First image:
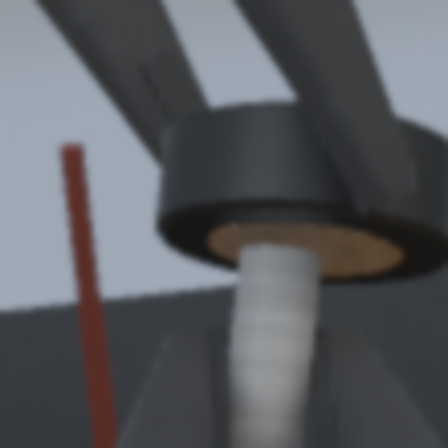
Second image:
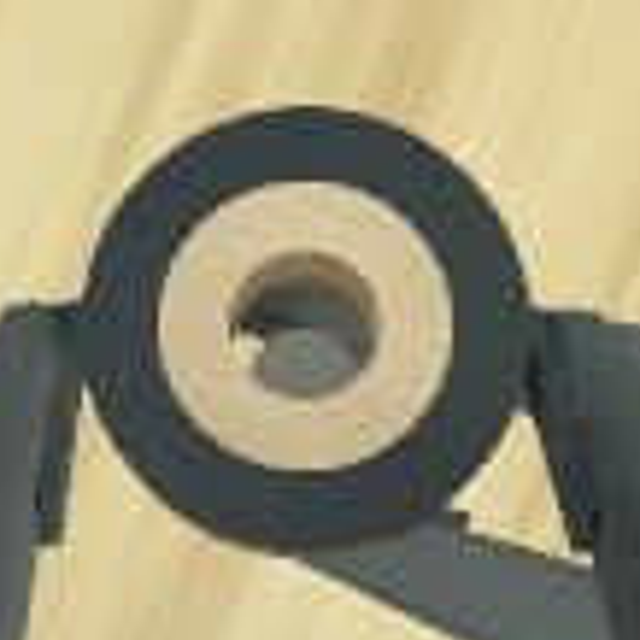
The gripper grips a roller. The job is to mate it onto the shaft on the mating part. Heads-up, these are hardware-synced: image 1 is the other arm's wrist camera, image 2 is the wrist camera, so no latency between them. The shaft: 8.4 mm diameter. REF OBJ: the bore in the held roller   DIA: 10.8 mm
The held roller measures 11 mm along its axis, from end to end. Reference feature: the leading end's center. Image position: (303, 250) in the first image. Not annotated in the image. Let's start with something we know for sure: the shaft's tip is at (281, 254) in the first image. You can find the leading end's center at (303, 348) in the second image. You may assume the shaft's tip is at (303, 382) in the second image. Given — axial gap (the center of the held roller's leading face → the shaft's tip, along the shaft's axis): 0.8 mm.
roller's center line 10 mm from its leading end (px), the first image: (311, 160)
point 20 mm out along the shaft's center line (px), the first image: (299, 72)
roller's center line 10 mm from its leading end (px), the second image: (304, 325)
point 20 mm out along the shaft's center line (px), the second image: (318, 339)
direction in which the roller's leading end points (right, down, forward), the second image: [0.04, 0.18, 0.98]
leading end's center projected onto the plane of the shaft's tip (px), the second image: (303, 350)
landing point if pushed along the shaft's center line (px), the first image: (303, 258)

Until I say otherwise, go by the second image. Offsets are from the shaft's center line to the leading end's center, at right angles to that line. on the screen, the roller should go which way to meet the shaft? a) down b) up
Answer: a

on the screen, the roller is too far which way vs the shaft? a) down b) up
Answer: b

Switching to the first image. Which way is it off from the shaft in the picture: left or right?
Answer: Right

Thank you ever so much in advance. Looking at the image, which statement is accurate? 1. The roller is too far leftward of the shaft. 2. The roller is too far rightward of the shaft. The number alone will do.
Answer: 2
